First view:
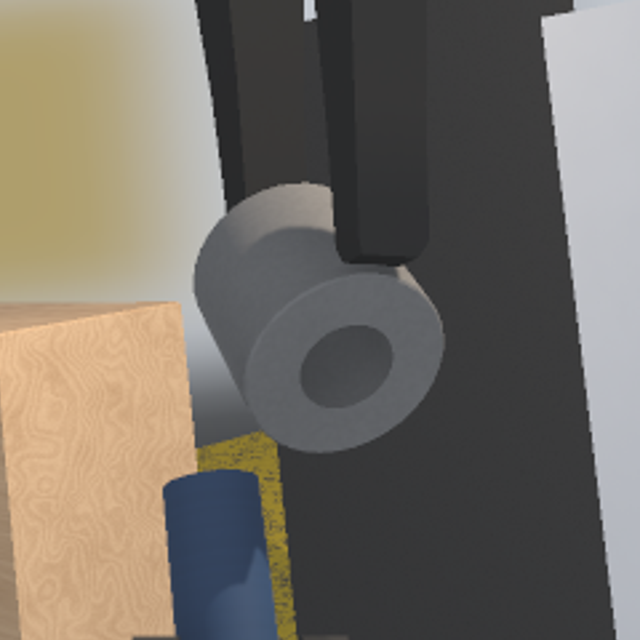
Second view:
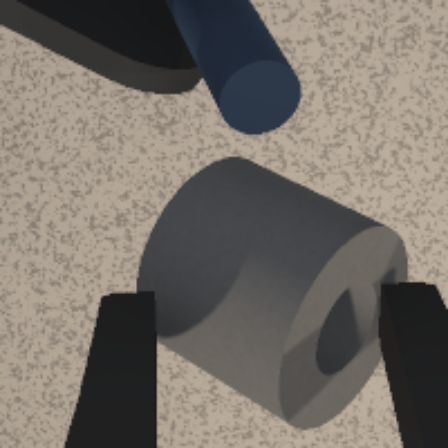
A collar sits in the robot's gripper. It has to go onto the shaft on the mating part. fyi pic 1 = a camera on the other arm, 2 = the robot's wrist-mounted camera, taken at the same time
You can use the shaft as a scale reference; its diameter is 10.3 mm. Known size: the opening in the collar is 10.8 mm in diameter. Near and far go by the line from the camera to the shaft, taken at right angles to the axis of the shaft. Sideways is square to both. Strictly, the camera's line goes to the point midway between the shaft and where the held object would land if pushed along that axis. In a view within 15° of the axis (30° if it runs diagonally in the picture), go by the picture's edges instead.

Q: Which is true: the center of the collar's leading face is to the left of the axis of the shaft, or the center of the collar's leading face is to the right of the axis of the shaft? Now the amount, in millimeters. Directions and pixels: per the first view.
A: right, 16.2 mm
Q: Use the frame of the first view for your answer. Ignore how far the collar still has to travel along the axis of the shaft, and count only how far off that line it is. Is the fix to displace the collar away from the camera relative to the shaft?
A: Yes
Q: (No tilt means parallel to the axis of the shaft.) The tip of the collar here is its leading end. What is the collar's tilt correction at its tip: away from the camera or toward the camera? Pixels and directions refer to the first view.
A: The tip needs 31° away from the camera.
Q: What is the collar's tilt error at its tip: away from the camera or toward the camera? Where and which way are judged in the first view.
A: The tip is off by 31° toward the camera.
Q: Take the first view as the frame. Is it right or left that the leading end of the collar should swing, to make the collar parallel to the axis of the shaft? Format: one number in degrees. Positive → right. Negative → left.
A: -13
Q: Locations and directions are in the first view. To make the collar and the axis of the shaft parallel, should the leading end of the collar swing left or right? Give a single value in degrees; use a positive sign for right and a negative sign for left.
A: -13
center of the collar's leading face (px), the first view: [346, 367]
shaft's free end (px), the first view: [210, 484]
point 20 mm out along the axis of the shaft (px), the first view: [192, 309]
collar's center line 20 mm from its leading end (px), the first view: [287, 270]
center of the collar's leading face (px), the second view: [204, 249]
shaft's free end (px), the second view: [260, 98]
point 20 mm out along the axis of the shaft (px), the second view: [312, 191]
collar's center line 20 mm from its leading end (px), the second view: [341, 324]
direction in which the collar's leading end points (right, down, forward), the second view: [-0.75, -0.27, 0.60]
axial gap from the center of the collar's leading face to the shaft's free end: 9.6 mm
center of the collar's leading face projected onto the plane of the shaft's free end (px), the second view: [185, 202]
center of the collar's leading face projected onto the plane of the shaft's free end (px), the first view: [361, 454]
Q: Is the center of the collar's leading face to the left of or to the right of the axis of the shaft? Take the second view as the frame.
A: left
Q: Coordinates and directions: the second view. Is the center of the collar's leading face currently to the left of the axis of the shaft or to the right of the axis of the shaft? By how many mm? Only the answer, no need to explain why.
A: left, 13.7 mm
